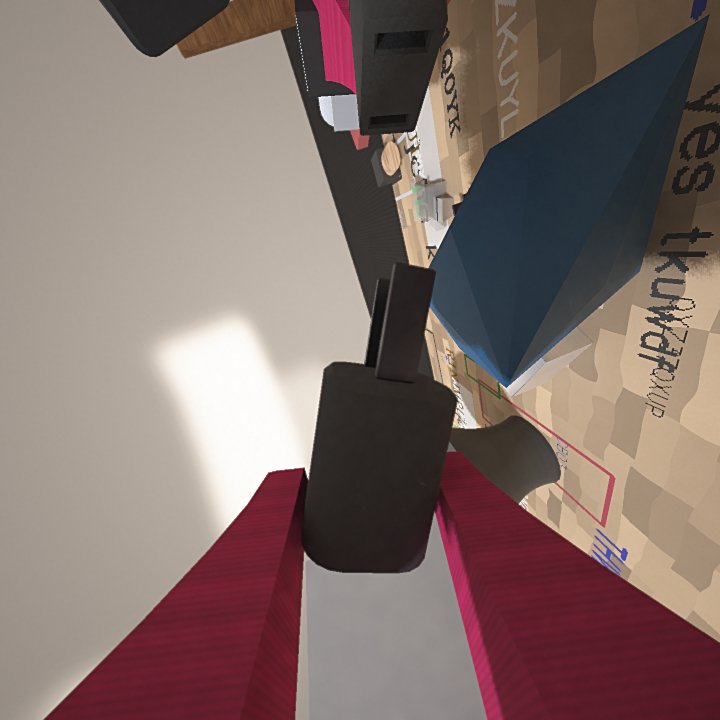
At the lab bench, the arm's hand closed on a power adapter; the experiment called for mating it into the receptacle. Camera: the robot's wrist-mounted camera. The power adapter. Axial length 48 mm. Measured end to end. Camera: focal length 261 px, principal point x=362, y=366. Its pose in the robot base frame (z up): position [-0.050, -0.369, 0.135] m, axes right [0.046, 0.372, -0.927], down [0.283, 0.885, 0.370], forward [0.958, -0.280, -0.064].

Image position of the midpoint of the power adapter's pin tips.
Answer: x=402, y=274
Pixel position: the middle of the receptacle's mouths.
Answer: x=394, y=88
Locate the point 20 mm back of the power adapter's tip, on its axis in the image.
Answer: x=383, y=386
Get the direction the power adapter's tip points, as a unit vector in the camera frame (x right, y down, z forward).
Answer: [0.16, -0.98, -0.13]
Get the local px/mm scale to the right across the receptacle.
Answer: 6.6
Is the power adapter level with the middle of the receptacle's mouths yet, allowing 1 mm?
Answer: no
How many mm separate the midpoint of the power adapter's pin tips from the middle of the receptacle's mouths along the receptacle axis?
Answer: 28.1 mm
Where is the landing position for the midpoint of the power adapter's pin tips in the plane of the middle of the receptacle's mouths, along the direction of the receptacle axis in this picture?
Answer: x=389, y=93
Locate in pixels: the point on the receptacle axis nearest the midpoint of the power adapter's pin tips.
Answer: x=407, y=272
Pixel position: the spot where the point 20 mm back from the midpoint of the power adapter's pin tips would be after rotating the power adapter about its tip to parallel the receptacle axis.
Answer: x=411, y=387
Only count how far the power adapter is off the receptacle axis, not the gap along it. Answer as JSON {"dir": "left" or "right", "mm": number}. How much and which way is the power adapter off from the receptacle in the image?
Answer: {"dir": "left", "mm": 0.8}
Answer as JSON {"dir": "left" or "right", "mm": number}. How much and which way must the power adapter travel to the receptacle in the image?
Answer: {"dir": "right", "mm": 0.8}
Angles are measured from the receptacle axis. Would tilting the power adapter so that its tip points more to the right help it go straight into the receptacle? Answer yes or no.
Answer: no
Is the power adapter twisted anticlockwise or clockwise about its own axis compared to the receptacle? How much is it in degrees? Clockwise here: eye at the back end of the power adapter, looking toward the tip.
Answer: clockwise, 5.6 deg
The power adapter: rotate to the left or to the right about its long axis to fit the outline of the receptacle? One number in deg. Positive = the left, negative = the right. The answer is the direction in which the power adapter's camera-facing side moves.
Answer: +5.6
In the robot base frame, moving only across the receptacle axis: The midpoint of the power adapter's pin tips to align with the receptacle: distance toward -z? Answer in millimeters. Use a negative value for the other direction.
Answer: +0.6
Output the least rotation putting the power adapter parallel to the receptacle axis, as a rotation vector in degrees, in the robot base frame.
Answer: [-13, 5, 2]
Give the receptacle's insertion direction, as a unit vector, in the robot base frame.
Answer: [-0.40, -0.88, -0.27]
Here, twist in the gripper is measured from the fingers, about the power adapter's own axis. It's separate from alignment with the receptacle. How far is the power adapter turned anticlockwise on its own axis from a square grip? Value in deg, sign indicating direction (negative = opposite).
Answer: -5.4
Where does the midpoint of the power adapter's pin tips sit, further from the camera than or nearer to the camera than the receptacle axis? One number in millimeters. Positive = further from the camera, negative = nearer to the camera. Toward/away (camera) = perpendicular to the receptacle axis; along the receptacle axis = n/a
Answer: +0.6
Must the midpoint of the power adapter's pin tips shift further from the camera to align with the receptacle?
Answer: no
